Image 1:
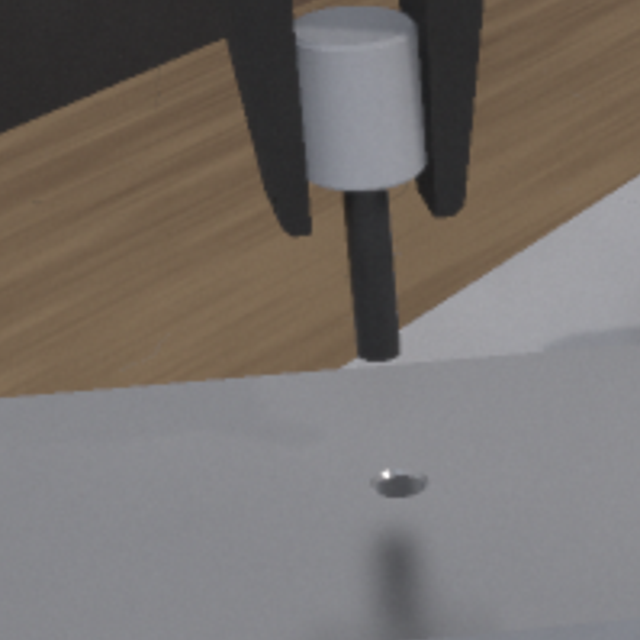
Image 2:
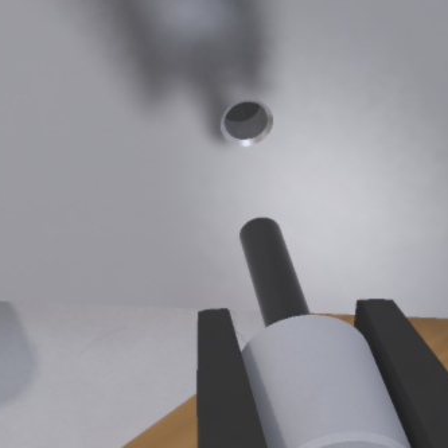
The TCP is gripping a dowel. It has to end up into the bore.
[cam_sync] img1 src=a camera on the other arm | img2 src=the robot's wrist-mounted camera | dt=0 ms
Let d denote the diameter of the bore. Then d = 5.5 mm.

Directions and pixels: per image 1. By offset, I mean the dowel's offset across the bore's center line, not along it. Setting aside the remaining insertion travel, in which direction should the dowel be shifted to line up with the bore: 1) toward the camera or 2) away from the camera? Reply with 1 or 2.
1
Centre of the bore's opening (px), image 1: (399, 483)
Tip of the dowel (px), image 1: (379, 352)
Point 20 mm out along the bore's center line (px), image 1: (385, 315)
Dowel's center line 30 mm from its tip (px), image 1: (355, 82)
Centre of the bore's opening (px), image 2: (246, 123)
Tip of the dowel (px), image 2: (260, 234)
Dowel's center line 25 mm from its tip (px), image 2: (311, 396)
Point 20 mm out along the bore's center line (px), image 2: (281, 217)
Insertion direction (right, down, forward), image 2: [-0.06, -0.44, 0.89]
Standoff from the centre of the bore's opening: 12.0 mm
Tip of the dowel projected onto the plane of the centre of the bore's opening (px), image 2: (241, 177)
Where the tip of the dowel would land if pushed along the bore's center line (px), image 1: (387, 449)
